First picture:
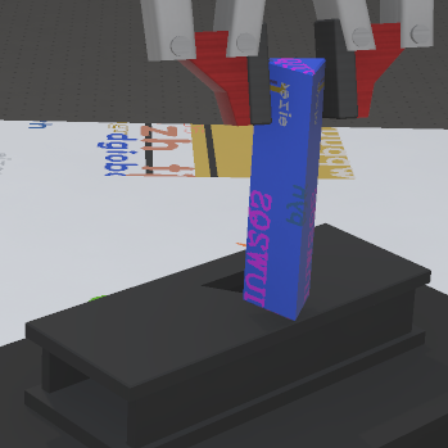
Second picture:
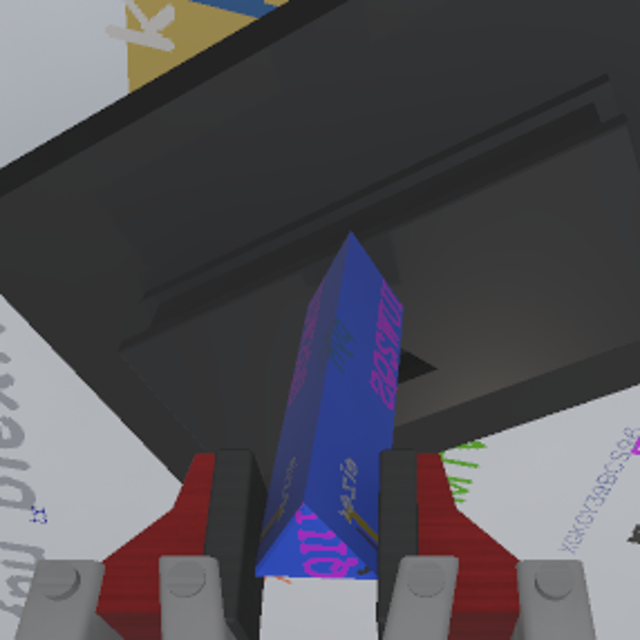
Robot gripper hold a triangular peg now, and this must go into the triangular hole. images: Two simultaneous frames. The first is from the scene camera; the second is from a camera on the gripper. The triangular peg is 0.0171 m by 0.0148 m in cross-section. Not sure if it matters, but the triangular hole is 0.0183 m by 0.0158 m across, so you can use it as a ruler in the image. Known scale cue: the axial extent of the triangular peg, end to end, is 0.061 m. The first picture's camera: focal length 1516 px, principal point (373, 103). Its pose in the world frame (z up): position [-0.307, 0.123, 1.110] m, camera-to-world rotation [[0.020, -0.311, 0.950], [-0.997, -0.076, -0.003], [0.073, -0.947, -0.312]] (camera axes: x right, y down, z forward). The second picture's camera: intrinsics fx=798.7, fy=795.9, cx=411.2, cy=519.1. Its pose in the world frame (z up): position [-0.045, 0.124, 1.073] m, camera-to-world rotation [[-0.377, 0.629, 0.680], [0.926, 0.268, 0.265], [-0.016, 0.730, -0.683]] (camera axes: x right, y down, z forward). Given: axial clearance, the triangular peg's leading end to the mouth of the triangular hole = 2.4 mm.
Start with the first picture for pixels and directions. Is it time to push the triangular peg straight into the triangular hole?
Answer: Not yet. Tilt the triangular peg's tail end 3.3° towards the camera, pivoting on its tip. Turn it 25.6° counterclockwise, as seen from its tail end. Shift the triangular peg 10.6 mm left and 17.2 mm away from the camera. Then slide it straight in.
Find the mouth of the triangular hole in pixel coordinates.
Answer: (241, 283)
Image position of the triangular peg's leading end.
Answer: (282, 306)
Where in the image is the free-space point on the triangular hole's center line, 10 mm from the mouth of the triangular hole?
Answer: (242, 247)
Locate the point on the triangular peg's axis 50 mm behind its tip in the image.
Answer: (296, 108)
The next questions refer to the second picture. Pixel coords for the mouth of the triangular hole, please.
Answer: (384, 365)
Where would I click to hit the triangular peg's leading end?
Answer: (354, 280)
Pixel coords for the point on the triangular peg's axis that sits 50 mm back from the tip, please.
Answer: (321, 492)
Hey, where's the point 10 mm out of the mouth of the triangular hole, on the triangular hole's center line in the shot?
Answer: (382, 397)
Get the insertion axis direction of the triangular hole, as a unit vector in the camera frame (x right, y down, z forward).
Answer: [0.02, -0.73, 0.68]
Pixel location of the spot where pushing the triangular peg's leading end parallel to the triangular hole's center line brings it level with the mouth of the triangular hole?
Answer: (355, 273)
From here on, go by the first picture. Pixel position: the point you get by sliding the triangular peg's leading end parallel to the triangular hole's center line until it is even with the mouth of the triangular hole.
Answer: (281, 315)
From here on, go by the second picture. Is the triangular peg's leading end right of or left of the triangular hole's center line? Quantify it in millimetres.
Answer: left, 6.9 mm
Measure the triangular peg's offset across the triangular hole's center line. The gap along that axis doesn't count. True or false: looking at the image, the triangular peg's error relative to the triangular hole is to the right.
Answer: False
